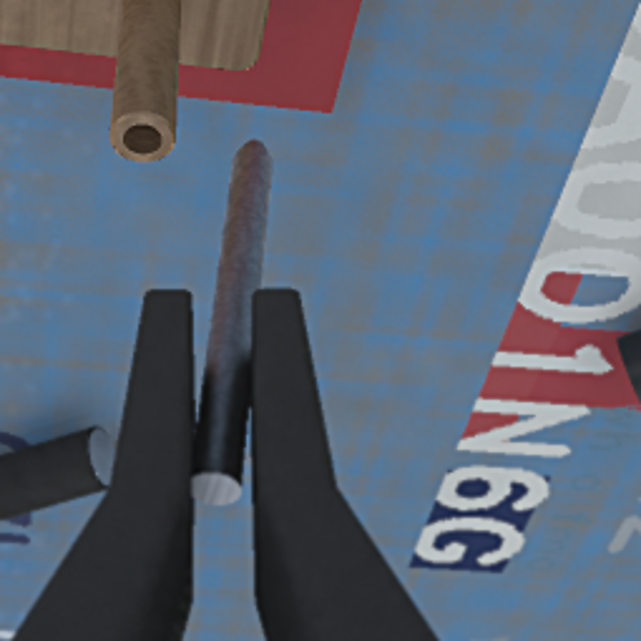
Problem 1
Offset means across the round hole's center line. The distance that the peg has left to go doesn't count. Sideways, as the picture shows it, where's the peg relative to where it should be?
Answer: Too far right
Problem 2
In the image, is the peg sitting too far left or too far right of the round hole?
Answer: Right
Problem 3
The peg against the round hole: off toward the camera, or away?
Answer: toward the camera
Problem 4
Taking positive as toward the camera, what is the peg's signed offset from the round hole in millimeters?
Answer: +5.5 mm
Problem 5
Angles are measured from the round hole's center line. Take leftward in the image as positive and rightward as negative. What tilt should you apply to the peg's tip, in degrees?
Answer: 6°
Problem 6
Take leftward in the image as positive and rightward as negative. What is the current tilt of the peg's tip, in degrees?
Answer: -6°
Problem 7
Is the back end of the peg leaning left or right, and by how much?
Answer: Left, 6°
